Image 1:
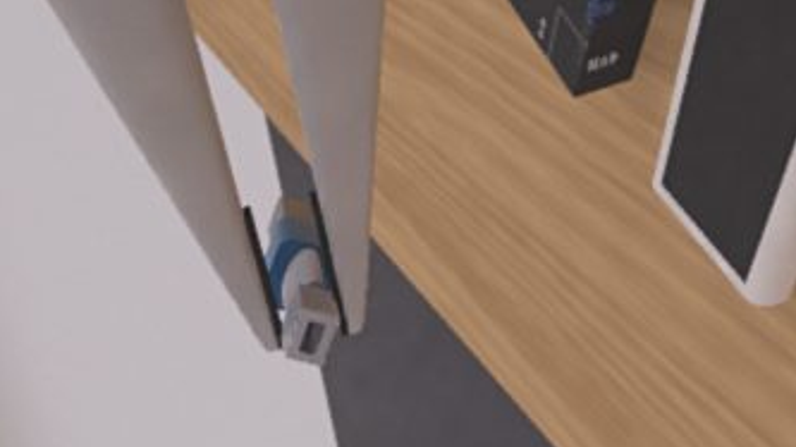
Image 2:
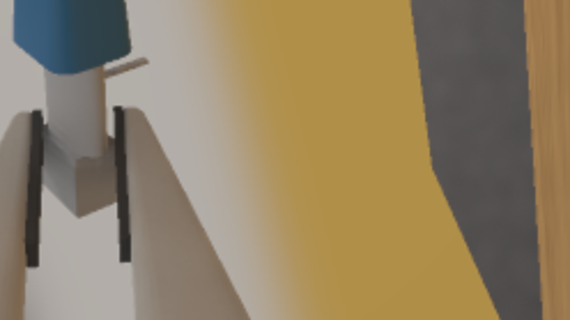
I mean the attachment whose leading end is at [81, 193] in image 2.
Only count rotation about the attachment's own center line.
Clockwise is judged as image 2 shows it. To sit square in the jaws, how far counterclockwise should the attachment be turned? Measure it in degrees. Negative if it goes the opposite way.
-31
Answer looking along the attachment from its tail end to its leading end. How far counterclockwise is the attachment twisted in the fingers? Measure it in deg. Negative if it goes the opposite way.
+31
